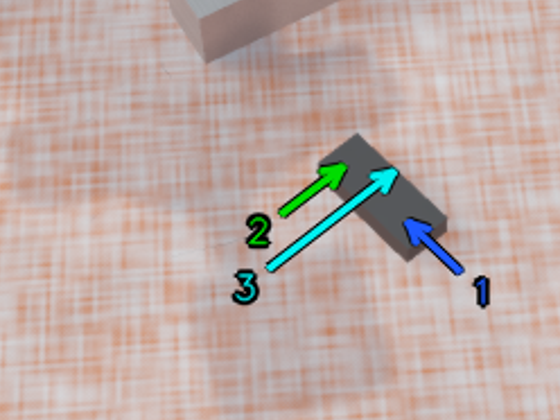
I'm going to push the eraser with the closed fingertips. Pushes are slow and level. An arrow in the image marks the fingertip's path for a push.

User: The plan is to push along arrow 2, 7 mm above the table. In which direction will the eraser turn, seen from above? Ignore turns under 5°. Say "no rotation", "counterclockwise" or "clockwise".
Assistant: clockwise
